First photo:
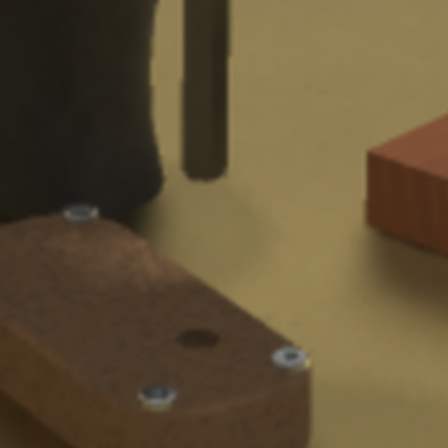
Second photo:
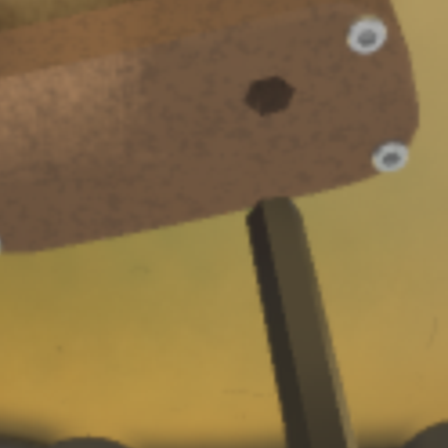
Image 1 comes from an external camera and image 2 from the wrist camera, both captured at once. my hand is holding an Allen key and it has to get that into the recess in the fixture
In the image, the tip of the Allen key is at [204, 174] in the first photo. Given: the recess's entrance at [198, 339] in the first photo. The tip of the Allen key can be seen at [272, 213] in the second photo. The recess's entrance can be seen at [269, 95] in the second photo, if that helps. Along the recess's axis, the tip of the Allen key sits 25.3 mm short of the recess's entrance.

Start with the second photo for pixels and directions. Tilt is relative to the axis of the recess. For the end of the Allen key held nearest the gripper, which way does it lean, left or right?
right
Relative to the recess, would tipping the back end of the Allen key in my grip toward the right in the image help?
No
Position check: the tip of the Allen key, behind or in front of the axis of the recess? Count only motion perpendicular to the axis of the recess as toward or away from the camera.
in front
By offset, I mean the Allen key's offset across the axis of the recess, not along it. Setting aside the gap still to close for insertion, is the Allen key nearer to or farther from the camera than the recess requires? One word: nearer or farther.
nearer
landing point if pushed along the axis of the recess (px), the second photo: [252, 85]
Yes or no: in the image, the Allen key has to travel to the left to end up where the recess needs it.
No
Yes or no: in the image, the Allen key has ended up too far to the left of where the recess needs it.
Yes
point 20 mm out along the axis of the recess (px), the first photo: [196, 215]
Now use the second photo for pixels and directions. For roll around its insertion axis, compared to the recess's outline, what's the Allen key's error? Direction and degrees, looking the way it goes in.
Clockwise 16°
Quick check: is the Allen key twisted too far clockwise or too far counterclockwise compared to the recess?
clockwise
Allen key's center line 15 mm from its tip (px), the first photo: [205, 78]
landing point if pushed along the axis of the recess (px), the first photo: [206, 330]
